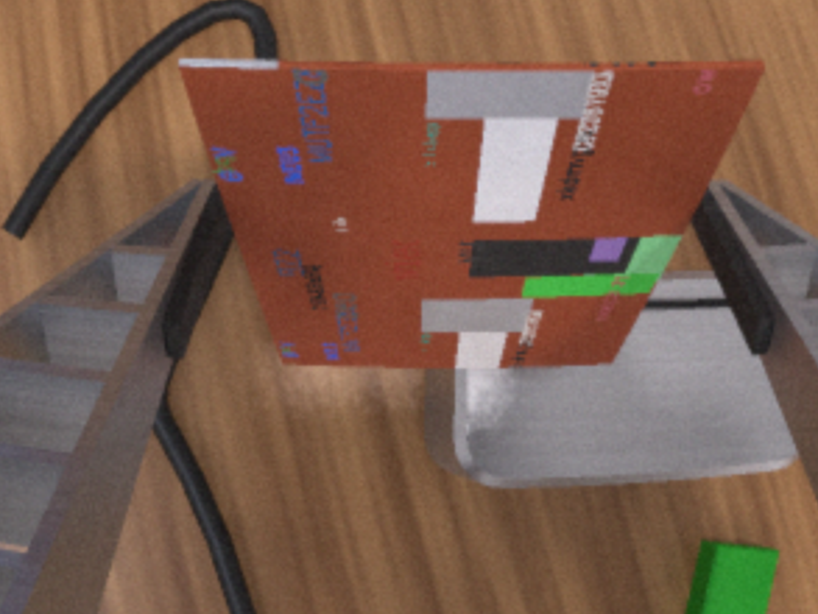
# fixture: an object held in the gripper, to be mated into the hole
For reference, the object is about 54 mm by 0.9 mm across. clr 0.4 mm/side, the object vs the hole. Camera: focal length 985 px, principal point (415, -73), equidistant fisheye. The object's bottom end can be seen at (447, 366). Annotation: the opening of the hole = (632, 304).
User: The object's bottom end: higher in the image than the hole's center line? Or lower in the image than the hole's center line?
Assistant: lower

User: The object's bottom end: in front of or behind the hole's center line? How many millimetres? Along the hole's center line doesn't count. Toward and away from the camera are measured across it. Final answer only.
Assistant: in front, 38.7 mm

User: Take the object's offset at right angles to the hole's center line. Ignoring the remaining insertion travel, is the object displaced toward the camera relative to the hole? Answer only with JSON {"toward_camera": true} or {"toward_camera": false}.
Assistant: {"toward_camera": true}

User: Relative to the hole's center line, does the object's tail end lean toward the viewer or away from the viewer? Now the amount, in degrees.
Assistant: toward, 4 deg

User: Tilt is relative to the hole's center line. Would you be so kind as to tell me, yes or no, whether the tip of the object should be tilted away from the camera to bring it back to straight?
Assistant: No

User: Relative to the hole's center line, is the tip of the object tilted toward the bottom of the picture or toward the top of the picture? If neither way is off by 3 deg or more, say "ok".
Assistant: down

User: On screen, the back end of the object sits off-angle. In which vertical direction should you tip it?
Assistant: Down
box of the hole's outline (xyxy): [493, 296, 760, 307]
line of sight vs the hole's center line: 21 deg
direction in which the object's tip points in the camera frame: [0.00, 0.69, 0.73]
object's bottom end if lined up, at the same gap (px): (657, 296)
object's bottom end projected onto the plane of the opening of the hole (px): (435, 368)
